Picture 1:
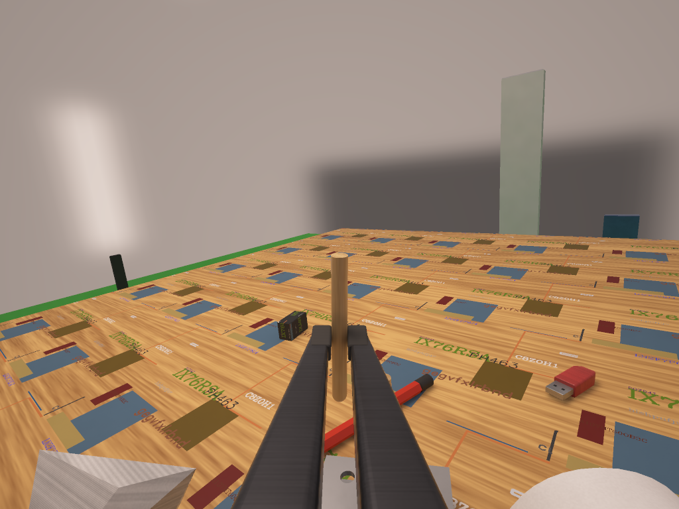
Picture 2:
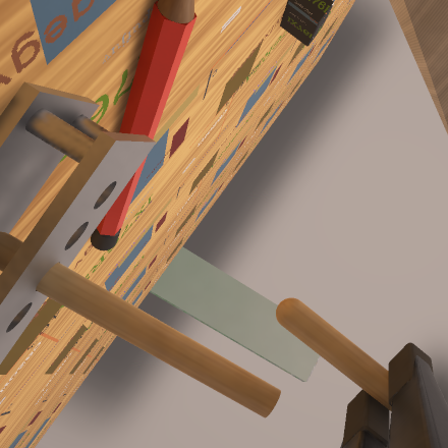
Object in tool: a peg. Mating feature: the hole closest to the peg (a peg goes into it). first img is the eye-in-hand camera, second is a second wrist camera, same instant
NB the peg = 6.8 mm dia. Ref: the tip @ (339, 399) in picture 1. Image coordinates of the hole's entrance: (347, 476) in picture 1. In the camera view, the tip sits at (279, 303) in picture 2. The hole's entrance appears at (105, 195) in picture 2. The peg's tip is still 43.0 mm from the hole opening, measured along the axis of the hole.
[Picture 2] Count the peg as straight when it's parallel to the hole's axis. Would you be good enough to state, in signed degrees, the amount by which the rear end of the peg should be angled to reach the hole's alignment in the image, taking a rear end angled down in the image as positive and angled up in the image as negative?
-6°
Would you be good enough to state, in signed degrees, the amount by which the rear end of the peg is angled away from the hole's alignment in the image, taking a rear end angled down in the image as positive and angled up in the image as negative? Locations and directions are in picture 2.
+6°
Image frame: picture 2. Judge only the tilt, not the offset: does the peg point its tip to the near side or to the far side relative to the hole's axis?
far side
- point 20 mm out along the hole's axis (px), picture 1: (343, 441)
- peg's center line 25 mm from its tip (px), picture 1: (339, 352)
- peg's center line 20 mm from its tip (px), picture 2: (347, 357)
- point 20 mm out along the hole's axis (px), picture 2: (189, 247)
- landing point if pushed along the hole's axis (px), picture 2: (104, 195)
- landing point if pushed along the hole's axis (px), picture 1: (347, 478)
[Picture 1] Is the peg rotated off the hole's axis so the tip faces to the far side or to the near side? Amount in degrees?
5° to the far side
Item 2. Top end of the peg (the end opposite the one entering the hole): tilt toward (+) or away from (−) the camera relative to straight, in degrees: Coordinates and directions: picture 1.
5°
